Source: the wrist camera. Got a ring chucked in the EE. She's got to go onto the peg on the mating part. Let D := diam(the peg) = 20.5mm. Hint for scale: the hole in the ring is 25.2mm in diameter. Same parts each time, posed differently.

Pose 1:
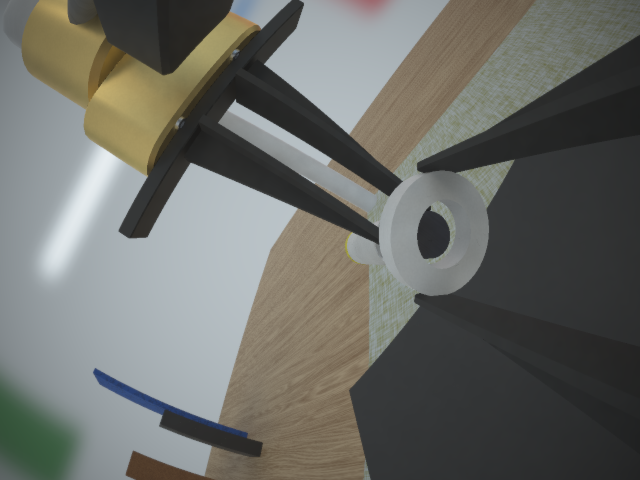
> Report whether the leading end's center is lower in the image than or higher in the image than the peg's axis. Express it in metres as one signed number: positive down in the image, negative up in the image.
-0.0009
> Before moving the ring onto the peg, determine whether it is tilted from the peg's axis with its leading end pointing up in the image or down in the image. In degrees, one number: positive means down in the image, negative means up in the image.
-11
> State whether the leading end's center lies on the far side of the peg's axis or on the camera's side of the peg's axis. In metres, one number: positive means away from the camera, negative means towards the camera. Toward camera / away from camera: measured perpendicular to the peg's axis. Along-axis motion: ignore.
-0.0049
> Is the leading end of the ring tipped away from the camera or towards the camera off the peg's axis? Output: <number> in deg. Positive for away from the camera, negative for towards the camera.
-5

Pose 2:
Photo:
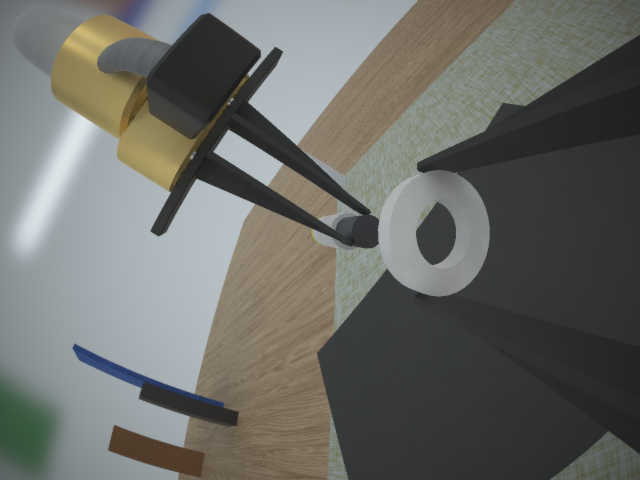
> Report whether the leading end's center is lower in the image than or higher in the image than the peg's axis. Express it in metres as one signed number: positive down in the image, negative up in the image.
0.0000
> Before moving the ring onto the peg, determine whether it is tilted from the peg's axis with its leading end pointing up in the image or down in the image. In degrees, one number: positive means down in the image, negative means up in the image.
0
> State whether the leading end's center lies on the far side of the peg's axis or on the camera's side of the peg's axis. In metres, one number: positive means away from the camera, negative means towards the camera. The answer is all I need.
0.0000
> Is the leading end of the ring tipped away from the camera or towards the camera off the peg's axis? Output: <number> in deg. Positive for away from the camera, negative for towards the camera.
0

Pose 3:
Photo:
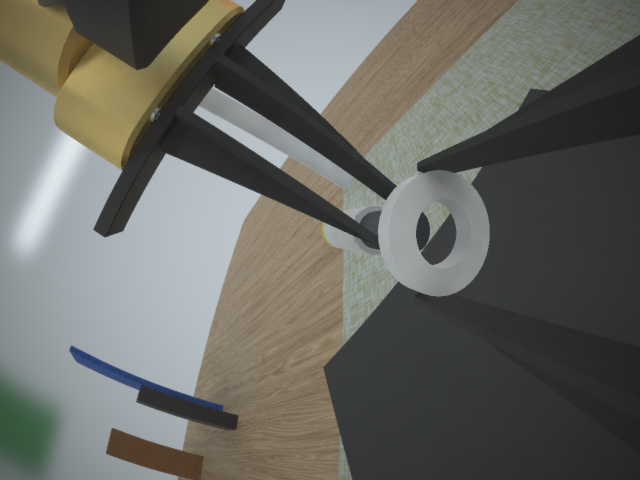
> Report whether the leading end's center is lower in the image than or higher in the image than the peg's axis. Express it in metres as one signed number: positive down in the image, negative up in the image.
+0.0009
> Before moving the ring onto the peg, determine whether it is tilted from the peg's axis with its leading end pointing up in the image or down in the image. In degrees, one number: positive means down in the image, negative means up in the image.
0
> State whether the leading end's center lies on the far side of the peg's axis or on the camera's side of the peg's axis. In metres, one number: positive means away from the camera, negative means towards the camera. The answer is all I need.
+0.0019
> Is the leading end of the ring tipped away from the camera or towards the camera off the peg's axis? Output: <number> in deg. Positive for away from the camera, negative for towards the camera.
0

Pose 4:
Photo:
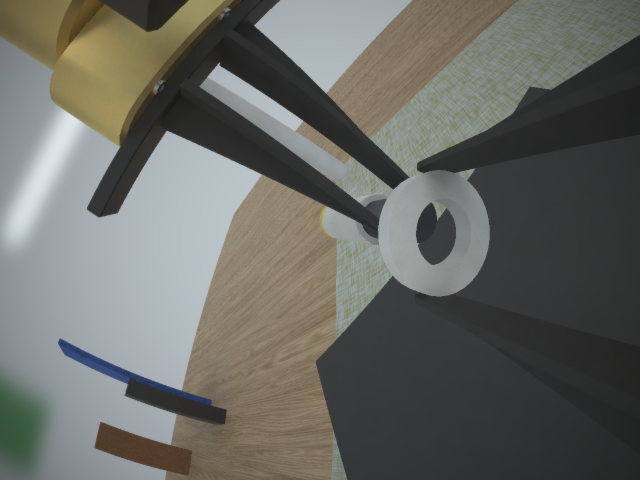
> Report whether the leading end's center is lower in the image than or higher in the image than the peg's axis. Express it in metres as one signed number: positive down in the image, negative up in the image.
+0.0058
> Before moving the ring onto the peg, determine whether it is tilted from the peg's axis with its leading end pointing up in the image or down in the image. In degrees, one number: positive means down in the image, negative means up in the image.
+1
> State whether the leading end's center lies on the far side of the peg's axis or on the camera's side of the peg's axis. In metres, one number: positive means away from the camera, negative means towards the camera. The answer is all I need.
+0.0002
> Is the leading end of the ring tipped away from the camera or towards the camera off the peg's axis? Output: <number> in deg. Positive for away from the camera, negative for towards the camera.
+2
